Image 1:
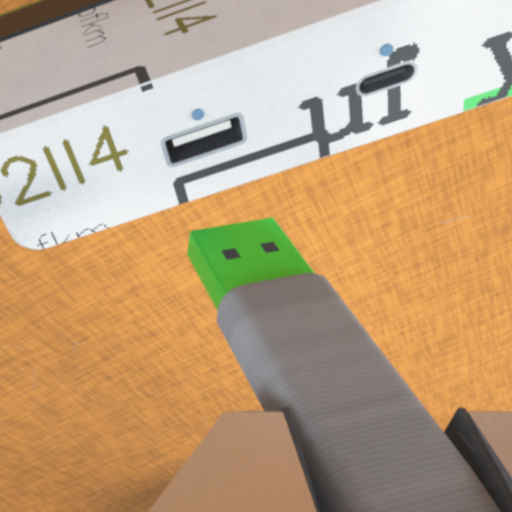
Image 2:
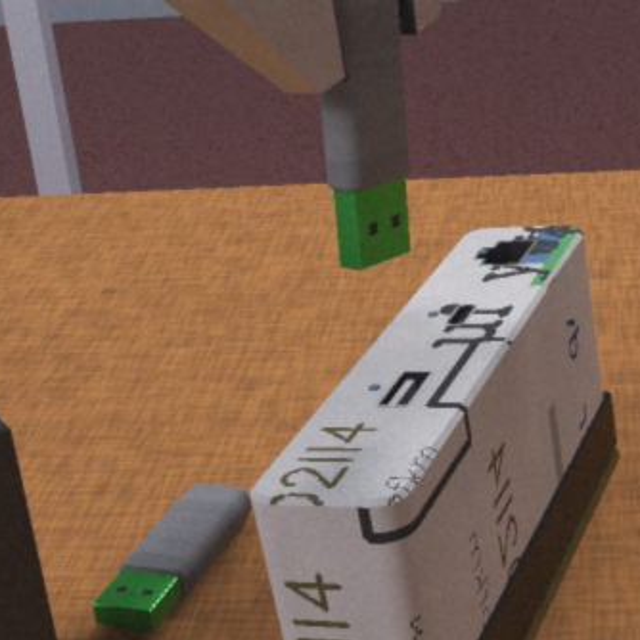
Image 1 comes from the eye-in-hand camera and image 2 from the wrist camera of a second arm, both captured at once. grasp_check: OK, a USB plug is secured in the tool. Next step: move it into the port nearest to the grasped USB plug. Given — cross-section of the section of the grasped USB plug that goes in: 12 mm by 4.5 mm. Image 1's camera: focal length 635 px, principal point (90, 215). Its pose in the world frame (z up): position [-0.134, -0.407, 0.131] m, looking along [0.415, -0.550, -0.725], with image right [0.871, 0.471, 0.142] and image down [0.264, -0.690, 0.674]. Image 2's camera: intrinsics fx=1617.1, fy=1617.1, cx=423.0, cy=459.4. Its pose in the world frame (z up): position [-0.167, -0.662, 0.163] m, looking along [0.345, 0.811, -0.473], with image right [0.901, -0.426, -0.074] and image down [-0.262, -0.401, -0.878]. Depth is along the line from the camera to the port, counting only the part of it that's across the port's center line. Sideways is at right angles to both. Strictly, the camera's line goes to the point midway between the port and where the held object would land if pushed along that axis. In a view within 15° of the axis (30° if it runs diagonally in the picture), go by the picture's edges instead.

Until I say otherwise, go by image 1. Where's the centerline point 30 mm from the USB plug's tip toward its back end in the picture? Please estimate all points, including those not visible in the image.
(352, 427)
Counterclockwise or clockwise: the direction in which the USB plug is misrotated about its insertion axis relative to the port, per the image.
clockwise
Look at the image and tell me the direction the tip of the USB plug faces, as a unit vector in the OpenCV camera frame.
[-0.24, -0.61, 0.75]
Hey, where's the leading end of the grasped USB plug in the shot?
(229, 235)
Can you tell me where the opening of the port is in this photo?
(204, 140)
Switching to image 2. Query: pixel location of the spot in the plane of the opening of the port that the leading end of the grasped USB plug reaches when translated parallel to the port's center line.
(400, 395)
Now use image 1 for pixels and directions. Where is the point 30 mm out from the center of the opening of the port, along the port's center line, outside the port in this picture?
(265, 265)
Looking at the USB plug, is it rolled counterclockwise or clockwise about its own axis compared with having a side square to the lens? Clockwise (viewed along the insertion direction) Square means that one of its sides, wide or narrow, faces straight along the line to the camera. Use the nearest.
clockwise
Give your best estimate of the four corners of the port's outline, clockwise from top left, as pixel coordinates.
(164, 140), (238, 115), (243, 140), (171, 164)
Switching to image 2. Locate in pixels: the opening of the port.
(405, 388)
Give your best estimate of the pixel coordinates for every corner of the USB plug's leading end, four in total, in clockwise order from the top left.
(339, 268), (389, 249), (411, 252), (362, 271)
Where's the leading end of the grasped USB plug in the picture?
(376, 260)
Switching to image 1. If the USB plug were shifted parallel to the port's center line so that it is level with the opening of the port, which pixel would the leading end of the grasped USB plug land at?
(189, 145)
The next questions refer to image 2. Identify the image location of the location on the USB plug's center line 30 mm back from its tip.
(359, 59)
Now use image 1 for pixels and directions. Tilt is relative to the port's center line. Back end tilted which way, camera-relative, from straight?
Away from the camera.
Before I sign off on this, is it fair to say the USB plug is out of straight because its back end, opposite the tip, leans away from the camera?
Yes
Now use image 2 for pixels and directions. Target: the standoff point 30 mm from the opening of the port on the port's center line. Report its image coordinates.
(373, 210)
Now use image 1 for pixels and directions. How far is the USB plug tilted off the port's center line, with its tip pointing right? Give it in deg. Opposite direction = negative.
-6.2
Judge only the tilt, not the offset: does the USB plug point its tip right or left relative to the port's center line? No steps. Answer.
left
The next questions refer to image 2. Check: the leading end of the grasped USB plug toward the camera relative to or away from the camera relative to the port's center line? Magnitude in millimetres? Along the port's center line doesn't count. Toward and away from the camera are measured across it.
toward, 2 mm
